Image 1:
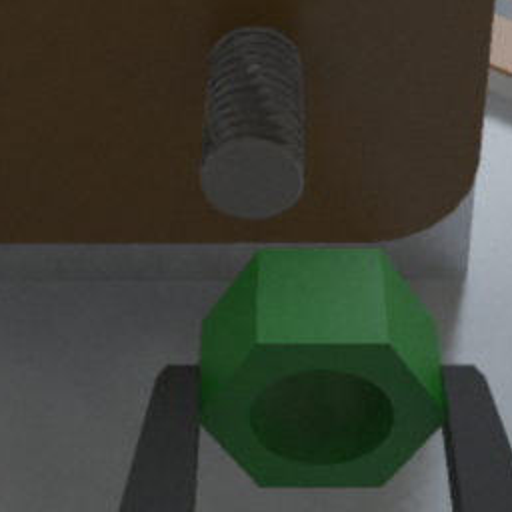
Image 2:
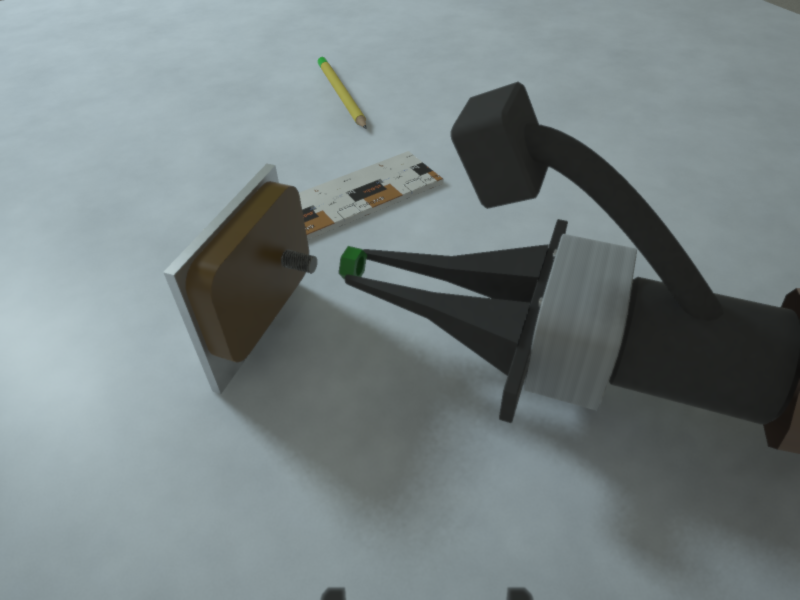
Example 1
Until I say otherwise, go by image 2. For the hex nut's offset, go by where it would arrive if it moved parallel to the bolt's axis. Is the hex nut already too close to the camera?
No
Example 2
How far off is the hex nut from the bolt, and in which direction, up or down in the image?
5 mm up
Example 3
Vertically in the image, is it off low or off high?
High
